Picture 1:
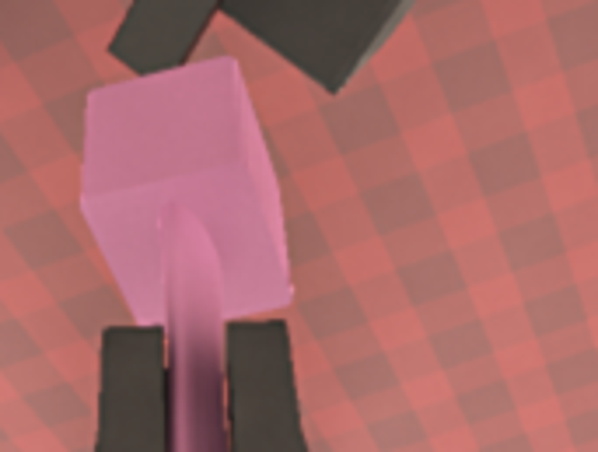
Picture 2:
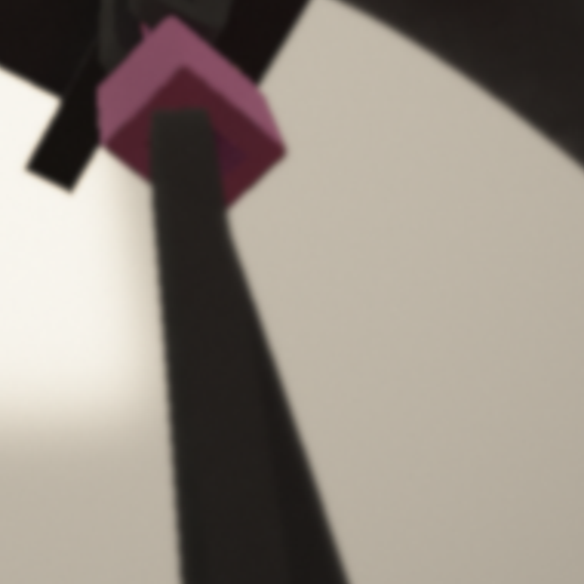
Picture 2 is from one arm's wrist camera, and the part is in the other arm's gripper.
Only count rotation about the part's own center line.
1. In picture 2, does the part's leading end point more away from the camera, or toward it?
toward

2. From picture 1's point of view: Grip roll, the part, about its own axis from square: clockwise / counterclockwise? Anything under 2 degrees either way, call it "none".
counterclockwise

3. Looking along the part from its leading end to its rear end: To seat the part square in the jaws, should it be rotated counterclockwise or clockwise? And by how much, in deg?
15 degrees counterclockwise

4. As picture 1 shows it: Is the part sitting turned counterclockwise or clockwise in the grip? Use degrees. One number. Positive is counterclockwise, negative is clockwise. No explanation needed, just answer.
15

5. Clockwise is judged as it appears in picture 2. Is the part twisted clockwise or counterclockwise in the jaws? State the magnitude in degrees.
15 degrees clockwise
